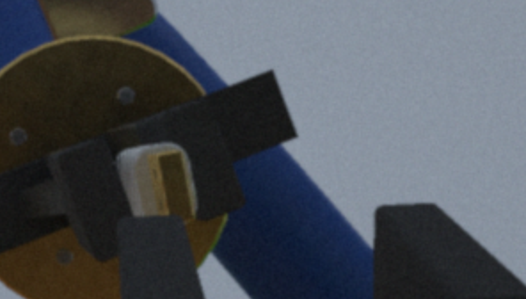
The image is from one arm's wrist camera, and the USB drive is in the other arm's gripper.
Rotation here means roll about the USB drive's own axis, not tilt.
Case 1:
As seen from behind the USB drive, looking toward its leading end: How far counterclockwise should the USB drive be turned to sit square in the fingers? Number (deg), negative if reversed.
-10

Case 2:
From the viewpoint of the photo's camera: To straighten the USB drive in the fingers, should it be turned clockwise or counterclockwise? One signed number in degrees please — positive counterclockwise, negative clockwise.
10
